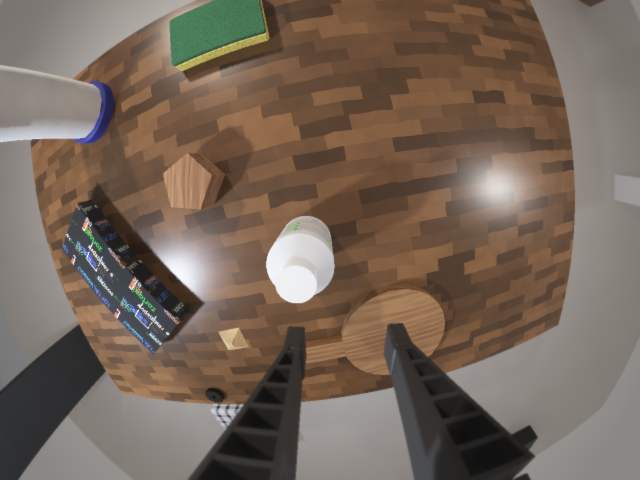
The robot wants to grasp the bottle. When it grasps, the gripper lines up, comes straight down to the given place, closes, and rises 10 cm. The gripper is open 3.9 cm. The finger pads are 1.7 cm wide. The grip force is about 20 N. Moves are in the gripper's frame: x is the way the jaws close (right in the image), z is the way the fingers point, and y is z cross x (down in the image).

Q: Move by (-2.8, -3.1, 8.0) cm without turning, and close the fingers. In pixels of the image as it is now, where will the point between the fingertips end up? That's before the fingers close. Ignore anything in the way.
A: (299, 238)

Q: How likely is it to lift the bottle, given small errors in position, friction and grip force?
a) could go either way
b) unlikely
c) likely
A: b
